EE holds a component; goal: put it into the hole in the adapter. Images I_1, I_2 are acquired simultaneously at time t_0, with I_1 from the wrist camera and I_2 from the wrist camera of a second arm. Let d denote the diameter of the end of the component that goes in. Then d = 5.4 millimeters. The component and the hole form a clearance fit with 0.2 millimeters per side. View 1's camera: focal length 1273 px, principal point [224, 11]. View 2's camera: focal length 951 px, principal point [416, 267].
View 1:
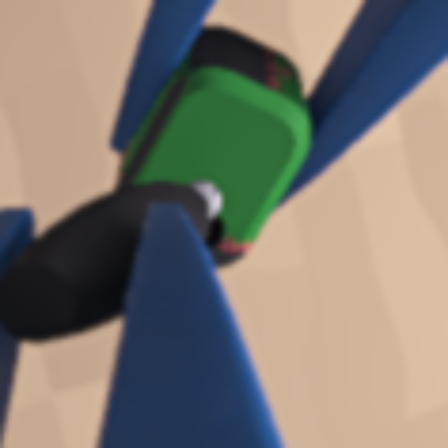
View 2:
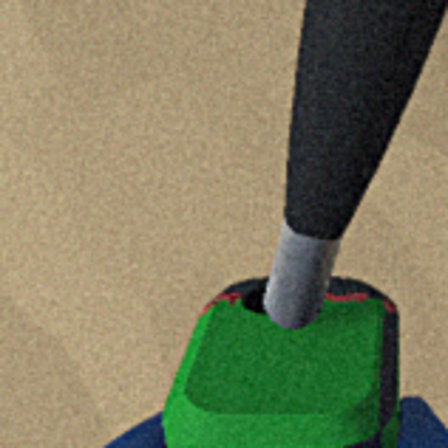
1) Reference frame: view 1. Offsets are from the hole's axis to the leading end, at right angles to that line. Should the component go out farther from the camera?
Yes
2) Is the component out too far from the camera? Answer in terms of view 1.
No
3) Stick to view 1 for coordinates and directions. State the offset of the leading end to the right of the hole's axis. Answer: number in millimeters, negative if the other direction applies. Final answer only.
0
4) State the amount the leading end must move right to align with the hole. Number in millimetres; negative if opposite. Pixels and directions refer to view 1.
0
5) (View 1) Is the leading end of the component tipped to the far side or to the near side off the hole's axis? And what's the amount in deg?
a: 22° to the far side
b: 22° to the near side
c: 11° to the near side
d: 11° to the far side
a
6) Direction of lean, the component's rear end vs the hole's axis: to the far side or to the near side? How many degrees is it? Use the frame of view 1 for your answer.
22° to the near side
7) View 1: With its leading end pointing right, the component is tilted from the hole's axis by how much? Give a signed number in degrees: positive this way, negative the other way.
+7
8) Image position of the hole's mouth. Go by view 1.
[202, 230]
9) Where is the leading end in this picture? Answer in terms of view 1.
[200, 200]
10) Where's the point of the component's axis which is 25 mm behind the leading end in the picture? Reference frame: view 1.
[172, 218]
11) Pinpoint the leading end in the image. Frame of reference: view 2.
[290, 311]
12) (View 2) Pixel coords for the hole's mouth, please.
[271, 298]
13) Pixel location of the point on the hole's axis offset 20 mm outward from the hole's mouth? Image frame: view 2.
[256, 109]
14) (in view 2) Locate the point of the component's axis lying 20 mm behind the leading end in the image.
[333, 154]
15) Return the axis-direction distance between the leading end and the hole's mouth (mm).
1
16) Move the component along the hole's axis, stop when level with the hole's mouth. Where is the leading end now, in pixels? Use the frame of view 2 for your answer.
[291, 320]
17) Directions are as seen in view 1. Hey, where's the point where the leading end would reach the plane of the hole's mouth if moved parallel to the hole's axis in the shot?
[200, 197]
